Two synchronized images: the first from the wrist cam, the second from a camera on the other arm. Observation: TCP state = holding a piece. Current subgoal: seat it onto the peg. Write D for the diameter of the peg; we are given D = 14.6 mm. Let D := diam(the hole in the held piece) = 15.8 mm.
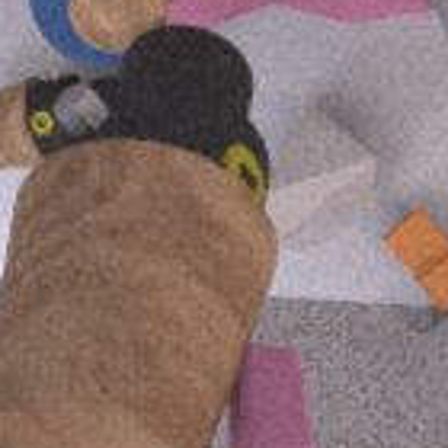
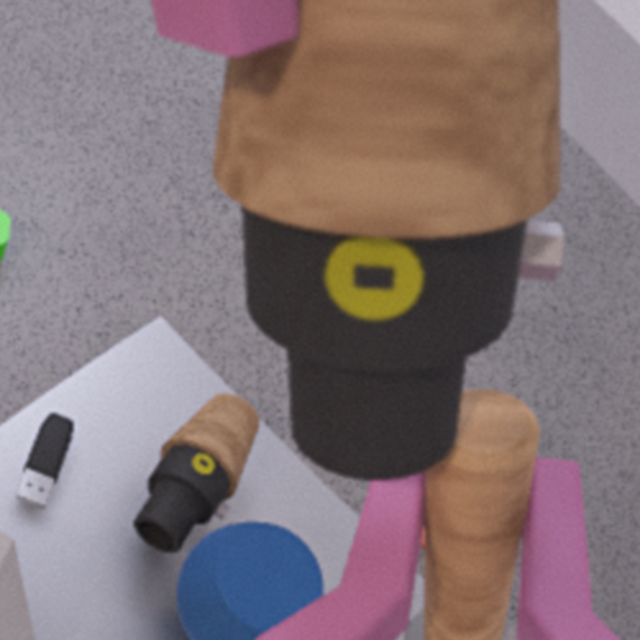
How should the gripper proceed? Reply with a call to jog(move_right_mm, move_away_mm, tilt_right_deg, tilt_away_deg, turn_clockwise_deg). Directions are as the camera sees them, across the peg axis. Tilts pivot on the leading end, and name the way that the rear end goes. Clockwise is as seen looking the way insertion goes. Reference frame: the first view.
jog(-10.9, -8.8, 8, -2, 0)
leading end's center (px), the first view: [186, 78]
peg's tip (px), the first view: [117, 19]
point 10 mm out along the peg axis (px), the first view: [112, 58]
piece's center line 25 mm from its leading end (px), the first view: [156, 192]
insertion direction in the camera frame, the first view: [0.08, -0.74, 0.66]
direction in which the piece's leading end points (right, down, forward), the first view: [0.22, -0.75, 0.62]
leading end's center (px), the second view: [374, 425]
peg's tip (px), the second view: [484, 419]
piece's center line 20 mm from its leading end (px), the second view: [380, 282]
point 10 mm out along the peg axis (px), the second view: [489, 361]
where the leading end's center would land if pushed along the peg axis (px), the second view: [374, 433]
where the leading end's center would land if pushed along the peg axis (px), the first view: [186, 72]

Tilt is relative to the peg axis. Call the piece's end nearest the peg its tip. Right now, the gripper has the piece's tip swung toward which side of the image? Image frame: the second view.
Left

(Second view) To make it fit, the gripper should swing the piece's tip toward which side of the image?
Right
